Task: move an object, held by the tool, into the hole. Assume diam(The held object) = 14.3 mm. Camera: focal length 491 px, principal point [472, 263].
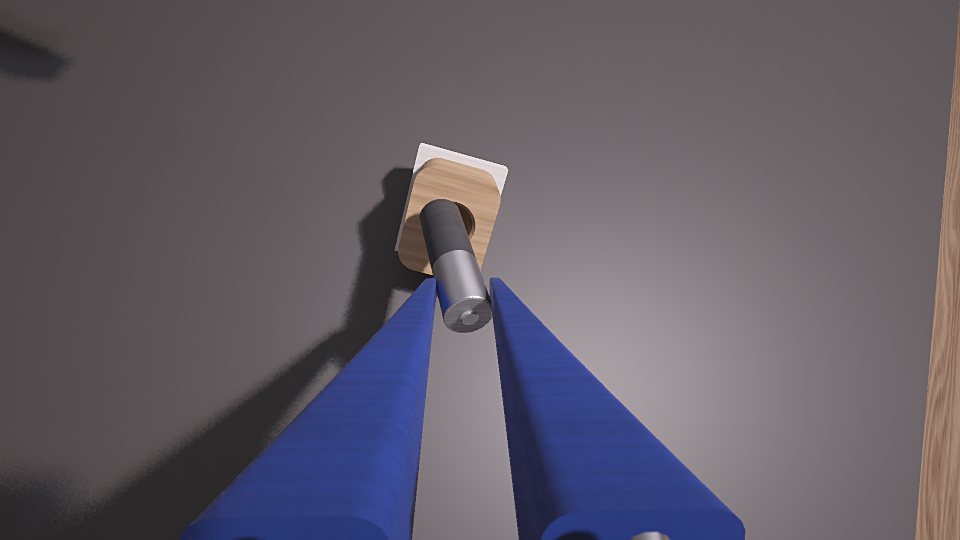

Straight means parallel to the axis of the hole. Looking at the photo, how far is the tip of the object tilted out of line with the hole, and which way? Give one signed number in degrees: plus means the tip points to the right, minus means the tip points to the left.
-11°
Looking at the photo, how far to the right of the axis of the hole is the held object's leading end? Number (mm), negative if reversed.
-3.8
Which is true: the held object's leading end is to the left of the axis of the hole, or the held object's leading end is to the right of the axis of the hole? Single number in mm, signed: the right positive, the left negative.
-3.8
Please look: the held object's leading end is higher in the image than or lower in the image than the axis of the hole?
Higher
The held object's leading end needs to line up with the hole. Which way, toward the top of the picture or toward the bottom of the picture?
Down
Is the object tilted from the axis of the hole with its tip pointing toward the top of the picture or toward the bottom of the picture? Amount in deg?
20 deg up
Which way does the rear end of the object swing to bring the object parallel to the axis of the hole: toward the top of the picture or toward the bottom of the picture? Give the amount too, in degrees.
20 deg up
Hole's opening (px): [450, 225]
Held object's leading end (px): [439, 215]
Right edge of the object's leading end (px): [459, 213]
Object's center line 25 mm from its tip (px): [452, 259]
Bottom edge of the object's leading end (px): [438, 232]
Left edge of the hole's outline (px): [429, 225]
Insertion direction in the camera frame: [-0.02, -0.33, 0.94]
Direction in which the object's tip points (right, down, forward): [-0.21, -0.63, 0.75]
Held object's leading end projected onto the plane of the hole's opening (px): [440, 212]
